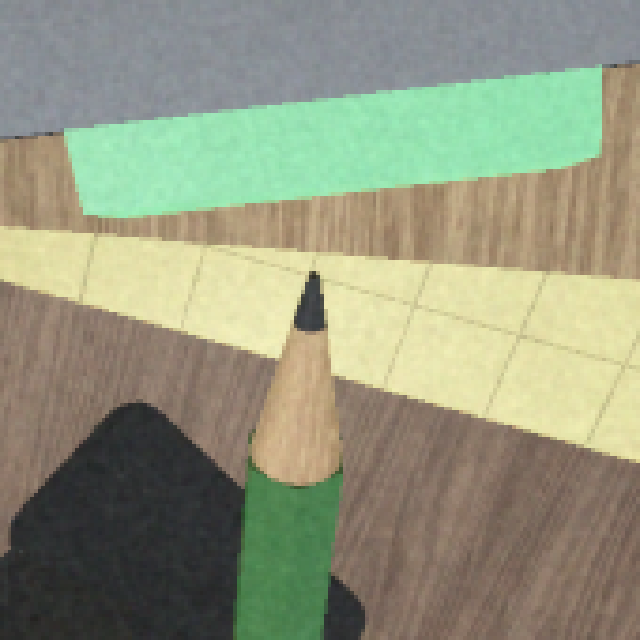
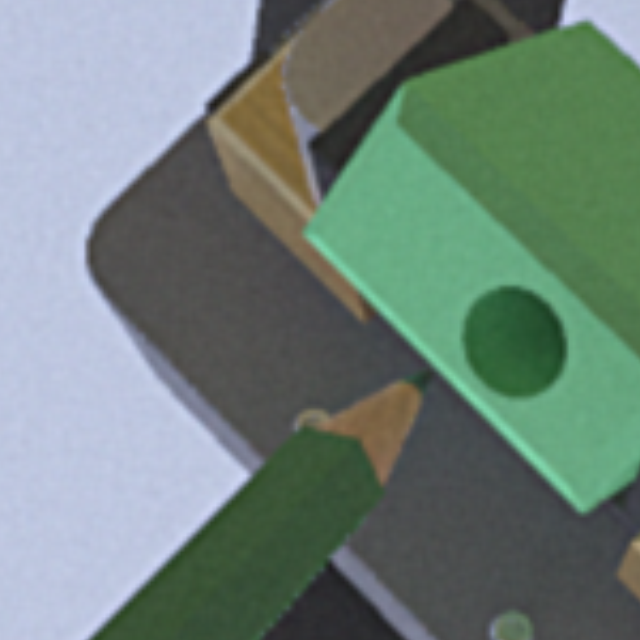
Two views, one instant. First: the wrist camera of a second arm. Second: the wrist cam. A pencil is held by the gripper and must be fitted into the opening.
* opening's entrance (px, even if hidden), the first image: [278, 154]
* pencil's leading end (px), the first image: [314, 274]
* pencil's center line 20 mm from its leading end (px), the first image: [295, 457]
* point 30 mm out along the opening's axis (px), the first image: [318, 440]
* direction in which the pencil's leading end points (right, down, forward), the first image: [0.03, -0.82, -0.57]
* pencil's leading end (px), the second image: [427, 373]
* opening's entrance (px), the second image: [513, 343]
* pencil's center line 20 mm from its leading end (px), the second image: [324, 482]
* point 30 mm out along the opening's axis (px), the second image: [318, 450]
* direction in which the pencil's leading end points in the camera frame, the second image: [0.53, -0.50, 0.68]
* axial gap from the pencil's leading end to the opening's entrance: 11.2 mm
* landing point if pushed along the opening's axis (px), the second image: [495, 337]
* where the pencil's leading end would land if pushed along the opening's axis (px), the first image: [299, 157]

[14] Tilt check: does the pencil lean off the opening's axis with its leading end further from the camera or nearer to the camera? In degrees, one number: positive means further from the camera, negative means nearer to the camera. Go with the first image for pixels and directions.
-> 0

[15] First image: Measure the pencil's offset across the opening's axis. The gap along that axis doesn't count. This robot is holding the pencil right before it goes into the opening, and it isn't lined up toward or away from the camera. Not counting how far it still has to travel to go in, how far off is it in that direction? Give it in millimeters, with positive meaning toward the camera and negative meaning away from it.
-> +0.9 mm

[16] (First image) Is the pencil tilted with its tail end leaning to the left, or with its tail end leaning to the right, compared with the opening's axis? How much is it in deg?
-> 11° left

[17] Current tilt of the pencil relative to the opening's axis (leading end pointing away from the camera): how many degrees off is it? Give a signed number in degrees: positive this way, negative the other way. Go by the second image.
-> +3
